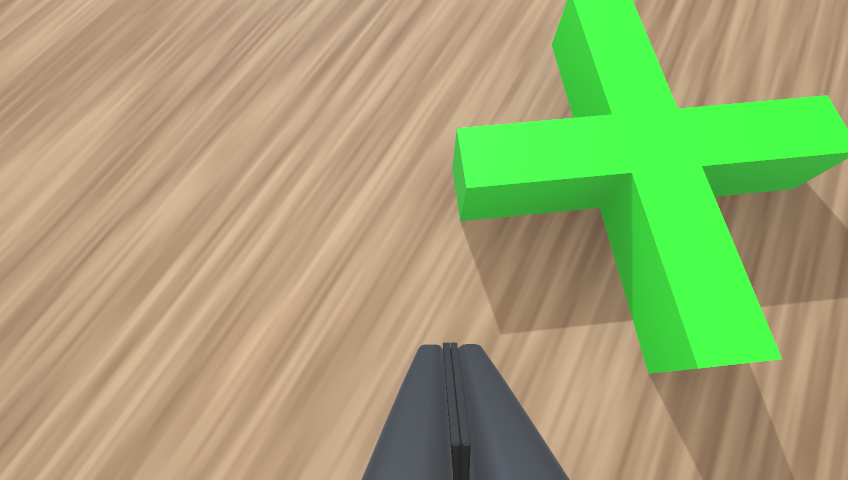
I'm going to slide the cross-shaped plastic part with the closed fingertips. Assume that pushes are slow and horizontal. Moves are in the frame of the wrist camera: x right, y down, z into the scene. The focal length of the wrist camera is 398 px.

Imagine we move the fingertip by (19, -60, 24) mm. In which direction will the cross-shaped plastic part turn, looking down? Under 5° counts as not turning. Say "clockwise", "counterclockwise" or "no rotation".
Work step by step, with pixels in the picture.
The push goes from (449, 364) to (504, 153).
In the picture, it goes mostly up.
The center of mass is at (636, 160). Projected to the push's height, it's at (630, 167).
The push's line passes left of the center of mass.
Pushing up, left of the center of mass, turns it clockwise.
Answer: clockwise

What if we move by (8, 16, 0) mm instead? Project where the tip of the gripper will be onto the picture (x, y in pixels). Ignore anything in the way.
(481, 425)
